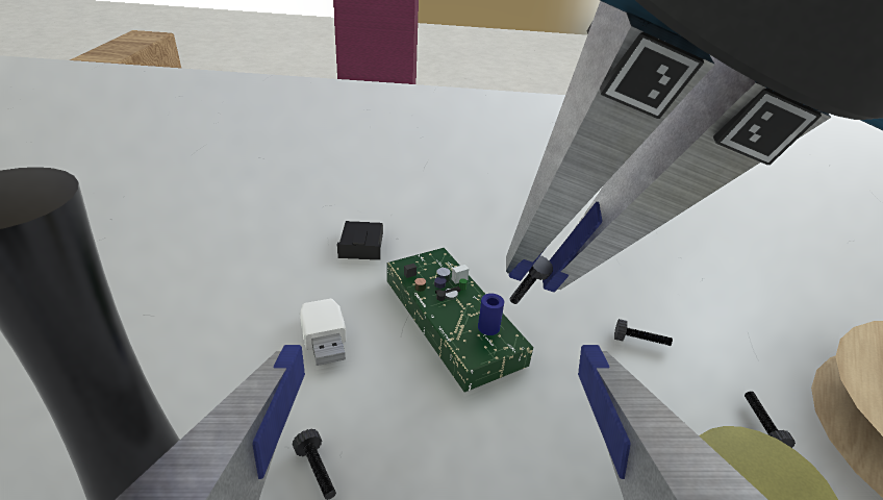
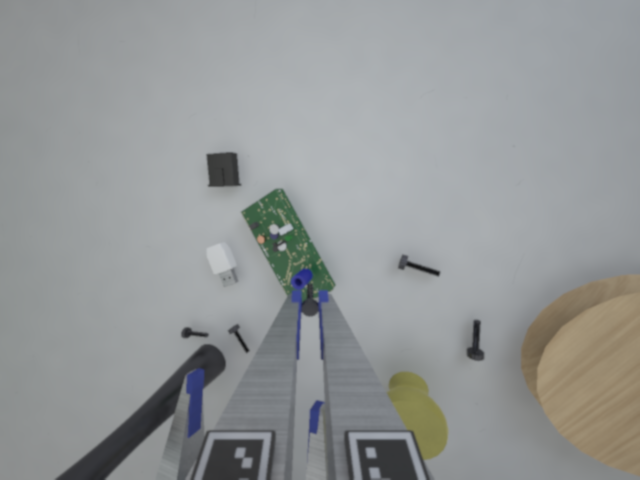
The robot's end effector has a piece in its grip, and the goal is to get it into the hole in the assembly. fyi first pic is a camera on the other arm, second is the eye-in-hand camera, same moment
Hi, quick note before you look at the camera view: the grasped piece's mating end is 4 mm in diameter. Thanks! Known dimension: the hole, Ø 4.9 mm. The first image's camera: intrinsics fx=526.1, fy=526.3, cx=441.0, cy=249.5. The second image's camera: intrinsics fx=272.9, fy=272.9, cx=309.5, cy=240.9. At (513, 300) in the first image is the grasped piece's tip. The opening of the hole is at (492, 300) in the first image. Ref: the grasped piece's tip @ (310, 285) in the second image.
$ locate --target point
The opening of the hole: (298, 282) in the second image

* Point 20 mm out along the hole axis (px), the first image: (498, 261)
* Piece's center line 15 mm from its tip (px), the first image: (531, 278)
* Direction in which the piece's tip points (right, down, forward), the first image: [-0.35, 0.63, 0.69]
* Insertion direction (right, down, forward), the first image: [-0.06, 0.81, 0.58]
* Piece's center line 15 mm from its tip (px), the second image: (310, 299)
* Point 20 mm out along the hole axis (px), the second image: (285, 294)
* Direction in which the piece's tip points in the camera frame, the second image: [0.00, -0.38, 0.93]
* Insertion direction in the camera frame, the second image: [0.31, -0.19, 0.93]
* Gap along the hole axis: 1.4 mm
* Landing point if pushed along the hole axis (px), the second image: (310, 284)
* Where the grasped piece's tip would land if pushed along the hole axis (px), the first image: (513, 303)
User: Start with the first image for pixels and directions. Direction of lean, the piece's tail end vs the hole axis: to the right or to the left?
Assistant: Right
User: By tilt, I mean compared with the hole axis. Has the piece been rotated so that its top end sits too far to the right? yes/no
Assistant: yes
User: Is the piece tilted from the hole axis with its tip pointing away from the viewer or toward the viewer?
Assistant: Away
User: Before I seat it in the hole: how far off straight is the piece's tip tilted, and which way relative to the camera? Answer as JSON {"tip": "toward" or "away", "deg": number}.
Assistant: {"tip": "away", "deg": 8}
